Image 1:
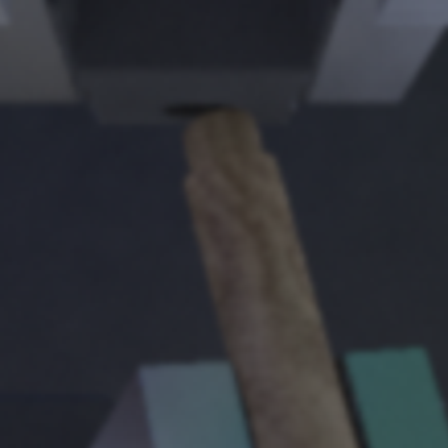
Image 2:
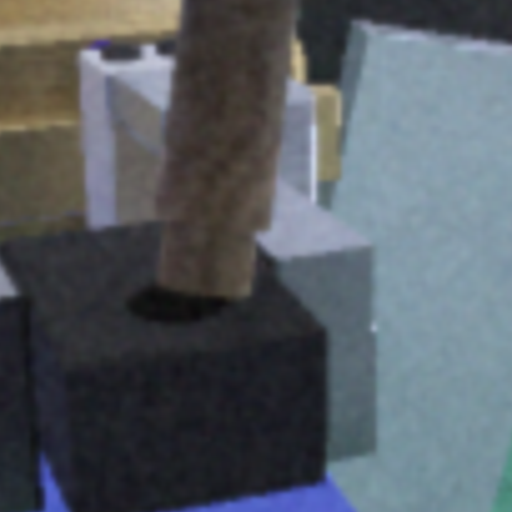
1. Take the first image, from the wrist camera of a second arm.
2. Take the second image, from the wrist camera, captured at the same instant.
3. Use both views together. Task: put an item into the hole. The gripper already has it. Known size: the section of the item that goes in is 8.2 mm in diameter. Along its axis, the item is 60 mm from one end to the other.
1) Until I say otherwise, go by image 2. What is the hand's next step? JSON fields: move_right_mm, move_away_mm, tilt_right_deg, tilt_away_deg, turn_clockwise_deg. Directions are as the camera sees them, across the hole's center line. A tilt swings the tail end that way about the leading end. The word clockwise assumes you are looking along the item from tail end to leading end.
{"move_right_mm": -2.3, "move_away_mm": 1.0, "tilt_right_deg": -9, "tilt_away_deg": -18, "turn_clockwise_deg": 0}
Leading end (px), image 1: [217, 125]
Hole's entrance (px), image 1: [200, 110]
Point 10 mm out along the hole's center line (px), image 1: [200, 200]
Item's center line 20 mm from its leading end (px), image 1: [262, 292]
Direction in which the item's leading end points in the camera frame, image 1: [-0.23, -0.86, 0.46]
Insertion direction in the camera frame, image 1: [0.00, -0.97, 0.23]
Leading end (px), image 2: [203, 290]
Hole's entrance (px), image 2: [177, 301]
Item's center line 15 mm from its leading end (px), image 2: [224, 122]
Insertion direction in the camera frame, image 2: [0.02, 0.98, 0.18]
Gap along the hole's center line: 1.4 mm
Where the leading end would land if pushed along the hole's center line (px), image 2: [203, 305]
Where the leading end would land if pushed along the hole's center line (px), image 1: [217, 113]
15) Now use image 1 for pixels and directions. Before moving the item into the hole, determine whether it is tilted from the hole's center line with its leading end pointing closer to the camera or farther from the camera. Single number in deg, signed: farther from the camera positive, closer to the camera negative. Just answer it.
15
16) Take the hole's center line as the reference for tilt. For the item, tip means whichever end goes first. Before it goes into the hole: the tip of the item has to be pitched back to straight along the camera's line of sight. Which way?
Toward the lens
